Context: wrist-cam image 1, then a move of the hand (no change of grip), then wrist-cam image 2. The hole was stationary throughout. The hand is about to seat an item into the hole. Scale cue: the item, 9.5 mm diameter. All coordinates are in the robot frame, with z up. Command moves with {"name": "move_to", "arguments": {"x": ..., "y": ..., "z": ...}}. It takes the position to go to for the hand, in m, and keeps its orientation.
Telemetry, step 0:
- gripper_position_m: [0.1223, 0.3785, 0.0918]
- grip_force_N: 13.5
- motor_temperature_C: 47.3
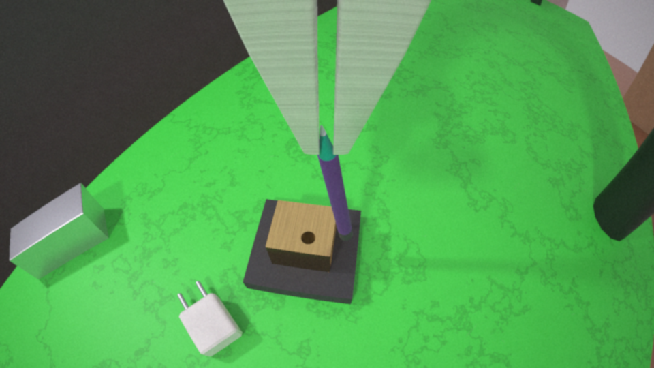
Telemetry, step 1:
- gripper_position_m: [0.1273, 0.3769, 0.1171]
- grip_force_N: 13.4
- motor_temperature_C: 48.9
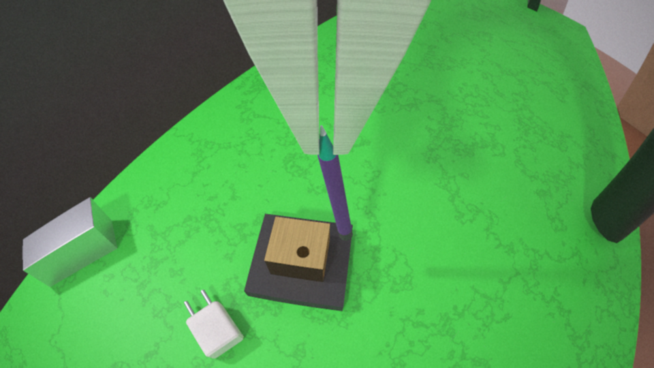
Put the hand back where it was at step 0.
{"name": "move_to", "arguments": {"x": 0.1223, "y": 0.3785, "z": 0.0918}}

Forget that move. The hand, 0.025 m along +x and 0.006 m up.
{"name": "move_to", "arguments": {"x": 0.1523, "y": 0.3769, "z": 0.1231}}
